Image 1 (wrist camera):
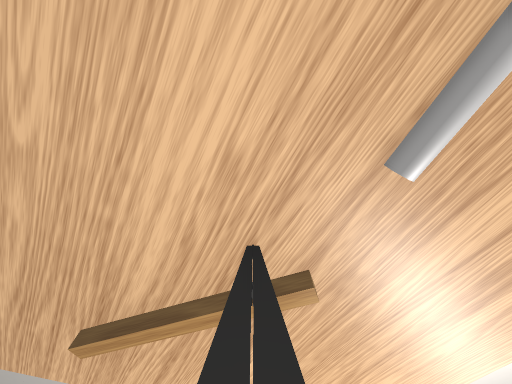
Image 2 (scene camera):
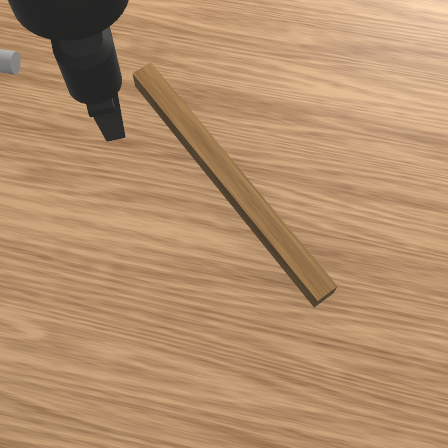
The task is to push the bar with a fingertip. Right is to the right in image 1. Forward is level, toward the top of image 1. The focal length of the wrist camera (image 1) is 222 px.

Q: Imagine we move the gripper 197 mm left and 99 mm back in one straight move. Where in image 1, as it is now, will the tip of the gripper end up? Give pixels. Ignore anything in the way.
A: (51, 329)

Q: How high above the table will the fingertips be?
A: 7 mm

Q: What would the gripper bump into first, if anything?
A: Nothing
